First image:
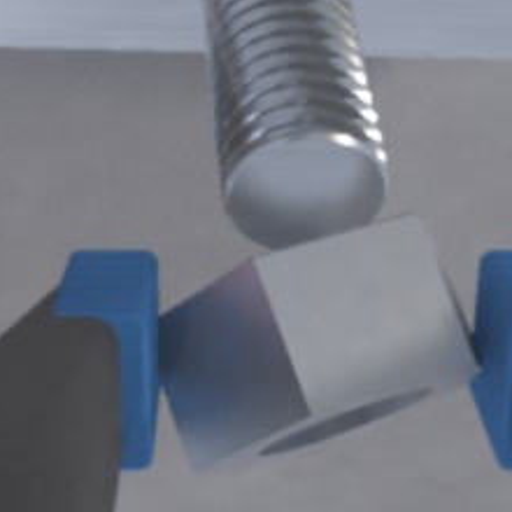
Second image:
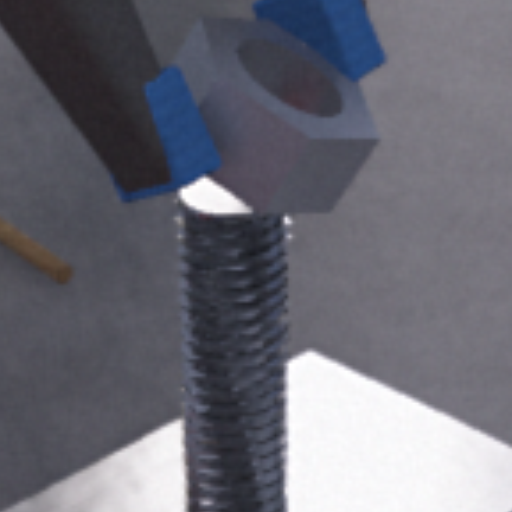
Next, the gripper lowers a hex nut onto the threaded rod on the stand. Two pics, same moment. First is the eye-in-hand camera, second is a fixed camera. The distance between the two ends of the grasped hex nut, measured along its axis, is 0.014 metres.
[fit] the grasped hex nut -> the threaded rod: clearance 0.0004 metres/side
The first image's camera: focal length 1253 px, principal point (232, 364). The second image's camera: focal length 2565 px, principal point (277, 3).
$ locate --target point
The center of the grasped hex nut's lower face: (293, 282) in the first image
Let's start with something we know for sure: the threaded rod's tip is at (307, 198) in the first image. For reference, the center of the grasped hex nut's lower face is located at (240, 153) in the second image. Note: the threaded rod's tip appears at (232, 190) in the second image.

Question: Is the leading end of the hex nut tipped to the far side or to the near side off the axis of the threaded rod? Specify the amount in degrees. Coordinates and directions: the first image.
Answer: near side, 28°
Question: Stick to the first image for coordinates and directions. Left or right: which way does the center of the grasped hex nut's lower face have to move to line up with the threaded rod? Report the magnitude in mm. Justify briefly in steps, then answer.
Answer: Leading end at (293, 282), threaded rod at (307, 198)
Gap along the axis ≈ 7.4 mm
Pushed straight on, it lands at (284, 223)
Its miss has a component of 25.6 px left
Scale that way ≈ 10.72 px/mm
Offset = 25.6 / 10.72 = 2.4 mm
Answer: right, 2.4 mm
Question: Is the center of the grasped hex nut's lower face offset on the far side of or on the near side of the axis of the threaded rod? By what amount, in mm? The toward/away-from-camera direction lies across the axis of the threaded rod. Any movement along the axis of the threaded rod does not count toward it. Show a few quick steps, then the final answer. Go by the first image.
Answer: The first image: leading end at (293, 282), threaded rod at (307, 198)
The second image: leading end at (240, 153), threaded rod at (232, 190)
Let g be the gap along the axis, d the offset away from the first image's camera, and s the offset to the right in the first image
s ≈ -2.4 mm
In the first image it looks 7.2 mm out along the axis: 0.71 g + 0.7 d + 0.01 s = 7.2
In the second image it looks 5.1 mm out along the axis: 0.9 g - 0.23 d + 0.37 s = 5.1
Solving: g = 7.4 mm, d = 2.8 mm
Answer: far side, 2.8 mm
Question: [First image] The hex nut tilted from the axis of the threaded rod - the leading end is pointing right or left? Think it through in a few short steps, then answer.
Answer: Leading end at (293, 282)
10 mm back along its center line: (332, 384)
If it were straight, that would be at (306, 369)
The difference has a component of 23.4 px right
At about 11.42 px/mm, that's 23.4 / 11.42 = 2.0 mm
Its back end leans asin(2.0 / 10) = 12° that way, so its leading end points left
Answer: left
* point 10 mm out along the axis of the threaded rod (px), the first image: (320, 279)
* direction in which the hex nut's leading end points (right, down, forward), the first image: [-0.34, -0.93, 0.17]
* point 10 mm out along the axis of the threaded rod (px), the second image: (232, 125)
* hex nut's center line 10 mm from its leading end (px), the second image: (277, 97)
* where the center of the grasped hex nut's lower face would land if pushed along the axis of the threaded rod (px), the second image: (241, 201)
